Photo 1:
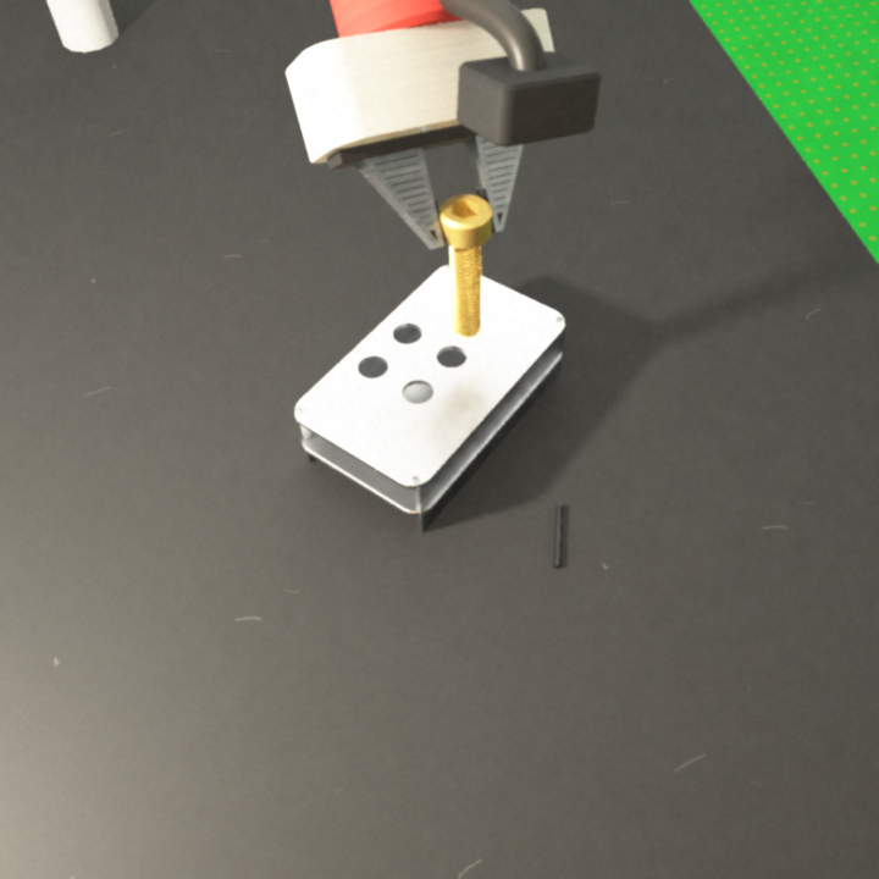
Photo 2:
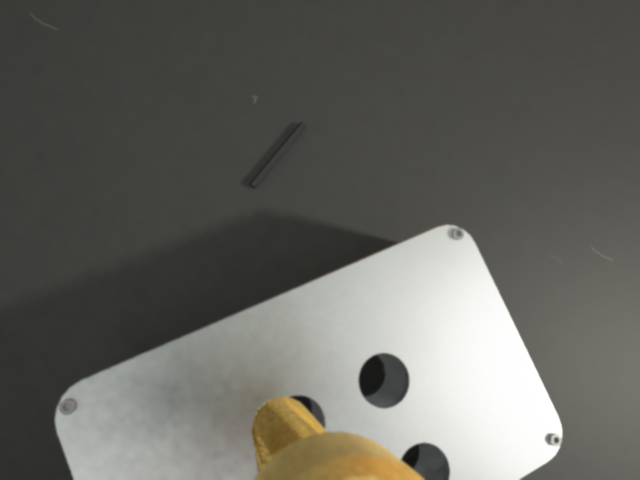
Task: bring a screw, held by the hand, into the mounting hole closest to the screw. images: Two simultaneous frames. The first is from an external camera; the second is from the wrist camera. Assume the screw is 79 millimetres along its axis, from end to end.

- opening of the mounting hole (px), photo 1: [451, 356]
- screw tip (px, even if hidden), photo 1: [466, 328]
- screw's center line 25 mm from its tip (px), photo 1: [466, 294]
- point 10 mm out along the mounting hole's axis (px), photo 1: [451, 344]
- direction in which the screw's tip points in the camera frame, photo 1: [0.03, 0.60, 0.80]
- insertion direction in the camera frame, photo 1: [0.03, 0.60, 0.80]
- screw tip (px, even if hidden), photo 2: [281, 426]
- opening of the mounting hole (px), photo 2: [297, 424]
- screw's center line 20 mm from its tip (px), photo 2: [290, 445]
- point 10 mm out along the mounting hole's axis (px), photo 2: [302, 431]
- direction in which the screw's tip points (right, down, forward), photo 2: [-0.18, 0.19, 0.97]
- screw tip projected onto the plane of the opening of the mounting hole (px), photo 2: [274, 412]
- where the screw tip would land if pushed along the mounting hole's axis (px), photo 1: [466, 355]

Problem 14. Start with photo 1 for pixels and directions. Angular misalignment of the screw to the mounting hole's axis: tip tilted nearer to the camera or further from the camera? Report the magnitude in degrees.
0°

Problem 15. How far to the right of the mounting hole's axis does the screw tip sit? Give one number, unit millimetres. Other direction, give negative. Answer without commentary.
8.4
